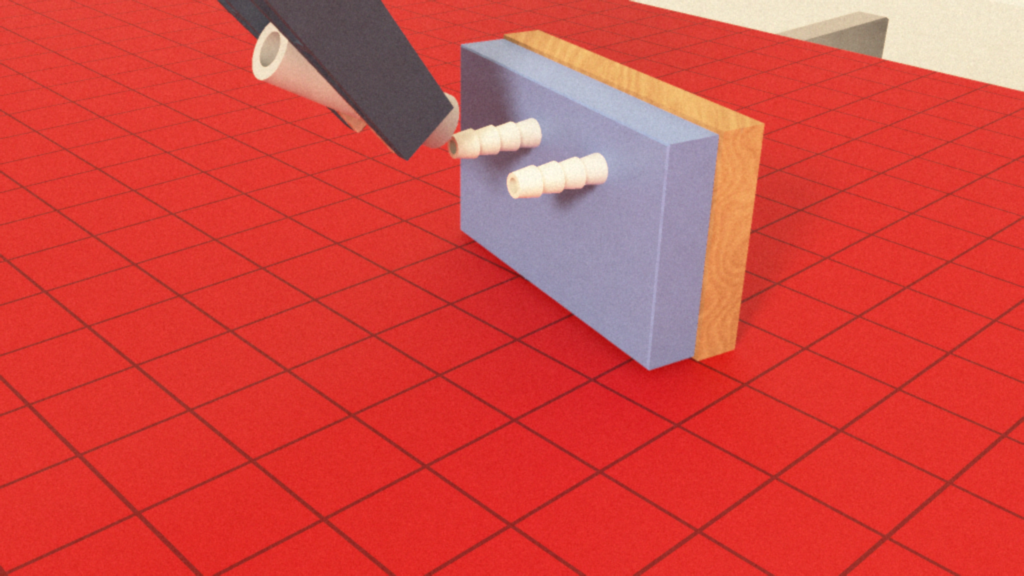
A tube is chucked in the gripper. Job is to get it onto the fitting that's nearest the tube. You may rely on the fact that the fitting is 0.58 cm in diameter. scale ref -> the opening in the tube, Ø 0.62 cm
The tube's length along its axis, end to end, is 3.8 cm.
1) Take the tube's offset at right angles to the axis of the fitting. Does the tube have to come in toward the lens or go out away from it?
out

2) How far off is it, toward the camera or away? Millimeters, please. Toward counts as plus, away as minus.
+2 mm

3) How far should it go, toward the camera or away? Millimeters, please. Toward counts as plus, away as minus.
-2 mm

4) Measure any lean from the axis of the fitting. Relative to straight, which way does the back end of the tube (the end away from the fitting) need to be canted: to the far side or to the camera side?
Far side

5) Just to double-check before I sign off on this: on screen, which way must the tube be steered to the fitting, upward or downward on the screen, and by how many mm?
Downward, 5 mm

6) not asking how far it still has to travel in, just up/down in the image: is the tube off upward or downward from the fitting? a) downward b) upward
b

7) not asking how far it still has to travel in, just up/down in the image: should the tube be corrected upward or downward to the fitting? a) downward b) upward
a

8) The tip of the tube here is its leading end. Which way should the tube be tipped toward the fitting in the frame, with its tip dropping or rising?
rising

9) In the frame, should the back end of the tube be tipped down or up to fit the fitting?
down

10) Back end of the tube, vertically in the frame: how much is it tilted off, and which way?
25°, up
